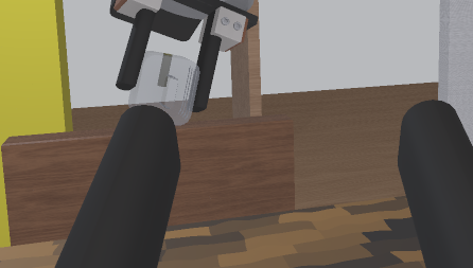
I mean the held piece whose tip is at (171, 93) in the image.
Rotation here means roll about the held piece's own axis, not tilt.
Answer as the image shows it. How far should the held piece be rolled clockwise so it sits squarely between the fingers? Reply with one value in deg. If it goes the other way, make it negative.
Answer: 10

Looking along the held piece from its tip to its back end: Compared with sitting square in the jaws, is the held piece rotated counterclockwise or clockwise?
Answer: Counterclockwise

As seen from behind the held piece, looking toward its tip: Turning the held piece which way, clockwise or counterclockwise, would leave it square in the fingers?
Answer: Counterclockwise

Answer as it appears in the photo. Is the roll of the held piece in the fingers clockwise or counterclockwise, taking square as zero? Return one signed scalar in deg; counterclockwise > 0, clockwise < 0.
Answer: 10
